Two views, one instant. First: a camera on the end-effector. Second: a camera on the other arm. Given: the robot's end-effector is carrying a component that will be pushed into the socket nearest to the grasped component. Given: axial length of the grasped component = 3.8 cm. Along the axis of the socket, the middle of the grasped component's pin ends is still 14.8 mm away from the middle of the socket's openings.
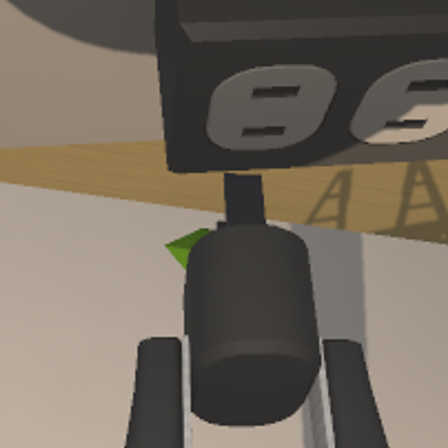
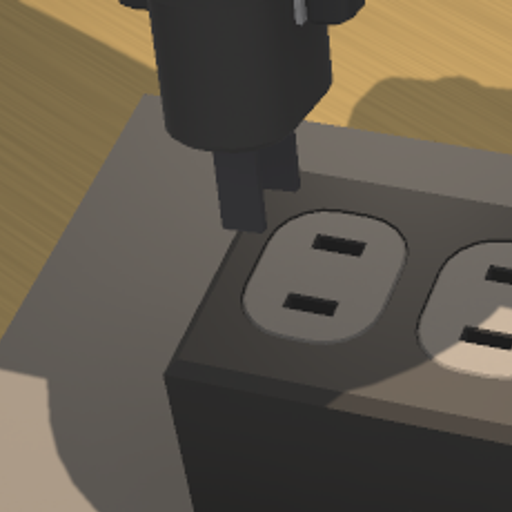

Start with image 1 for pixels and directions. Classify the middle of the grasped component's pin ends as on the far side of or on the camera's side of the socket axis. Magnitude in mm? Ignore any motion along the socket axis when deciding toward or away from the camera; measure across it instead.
Far side, 2 mm

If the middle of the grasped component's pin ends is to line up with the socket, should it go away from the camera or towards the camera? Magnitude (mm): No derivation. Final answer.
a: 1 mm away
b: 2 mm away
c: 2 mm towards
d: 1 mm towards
c

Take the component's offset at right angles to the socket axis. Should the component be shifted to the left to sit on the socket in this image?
No

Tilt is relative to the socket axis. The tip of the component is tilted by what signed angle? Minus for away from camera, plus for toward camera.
-15°

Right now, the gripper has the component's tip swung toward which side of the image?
Right

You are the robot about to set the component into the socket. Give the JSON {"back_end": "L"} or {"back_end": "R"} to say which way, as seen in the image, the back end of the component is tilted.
{"back_end": "L"}

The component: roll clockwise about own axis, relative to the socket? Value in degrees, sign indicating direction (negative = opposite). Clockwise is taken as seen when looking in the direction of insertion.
+1

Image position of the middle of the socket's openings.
(269, 112)

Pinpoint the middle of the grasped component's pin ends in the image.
(237, 199)

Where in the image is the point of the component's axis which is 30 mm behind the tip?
(247, 349)

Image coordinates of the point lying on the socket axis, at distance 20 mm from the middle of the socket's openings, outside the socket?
(283, 217)

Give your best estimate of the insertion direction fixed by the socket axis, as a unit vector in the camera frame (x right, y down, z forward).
[-0.09, -0.97, 0.24]

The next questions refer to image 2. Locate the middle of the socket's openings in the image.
(324, 274)

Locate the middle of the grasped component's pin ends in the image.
(262, 209)

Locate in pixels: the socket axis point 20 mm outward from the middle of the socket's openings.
(311, 174)

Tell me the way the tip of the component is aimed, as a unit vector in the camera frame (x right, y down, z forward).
[0.08, 0.81, 0.59]

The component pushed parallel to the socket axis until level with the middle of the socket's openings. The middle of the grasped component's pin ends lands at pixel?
(274, 282)

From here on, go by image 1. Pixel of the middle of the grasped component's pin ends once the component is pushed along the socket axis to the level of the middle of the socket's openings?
(228, 124)
